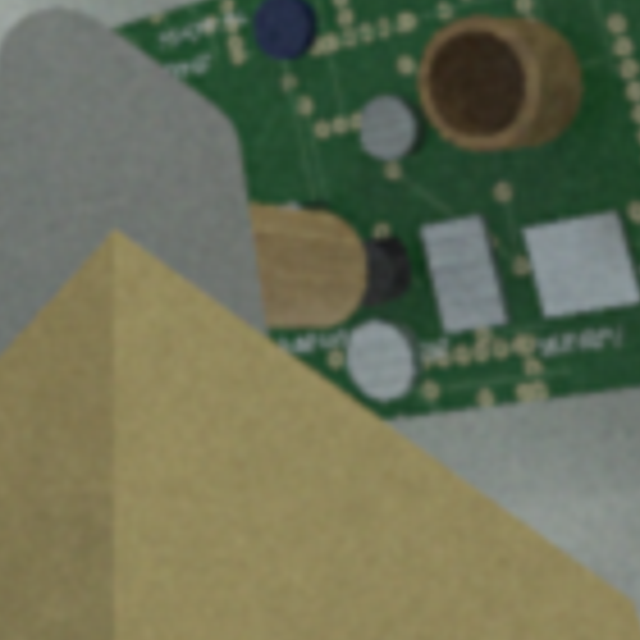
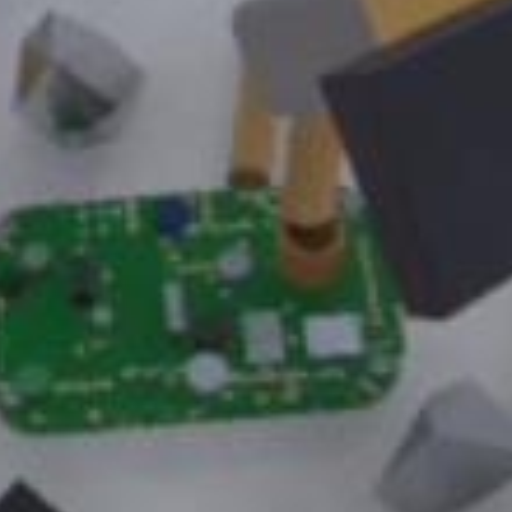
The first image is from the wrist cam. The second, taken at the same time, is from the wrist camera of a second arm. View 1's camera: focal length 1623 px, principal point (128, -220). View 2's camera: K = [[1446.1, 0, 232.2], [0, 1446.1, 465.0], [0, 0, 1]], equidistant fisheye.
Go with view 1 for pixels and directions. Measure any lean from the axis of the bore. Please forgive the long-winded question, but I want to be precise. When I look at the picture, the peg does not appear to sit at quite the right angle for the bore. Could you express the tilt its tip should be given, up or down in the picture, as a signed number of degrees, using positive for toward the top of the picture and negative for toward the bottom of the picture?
+8°
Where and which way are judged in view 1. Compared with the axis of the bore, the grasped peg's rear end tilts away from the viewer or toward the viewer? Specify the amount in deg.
Toward, 3 degrees
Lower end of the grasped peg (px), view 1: (317, 269)
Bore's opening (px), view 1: (476, 83)
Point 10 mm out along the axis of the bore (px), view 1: (428, 84)
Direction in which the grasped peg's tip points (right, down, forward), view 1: [0.57, 0.27, 0.77]
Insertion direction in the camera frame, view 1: [0.61, 0.13, 0.78]
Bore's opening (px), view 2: (311, 229)
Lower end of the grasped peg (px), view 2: (306, 205)
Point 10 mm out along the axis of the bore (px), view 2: (315, 198)
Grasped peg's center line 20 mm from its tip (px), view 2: (320, 119)
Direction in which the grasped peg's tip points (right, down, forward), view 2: [-0.07, 0.54, 0.84]
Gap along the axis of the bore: 28.2 mm
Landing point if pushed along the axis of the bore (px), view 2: (295, 294)
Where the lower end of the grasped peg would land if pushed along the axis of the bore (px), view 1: (468, 239)
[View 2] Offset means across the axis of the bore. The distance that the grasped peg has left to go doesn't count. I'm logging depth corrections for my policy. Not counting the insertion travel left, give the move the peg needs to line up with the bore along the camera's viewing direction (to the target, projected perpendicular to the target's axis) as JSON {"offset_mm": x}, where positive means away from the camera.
{"offset_mm": 14.8}
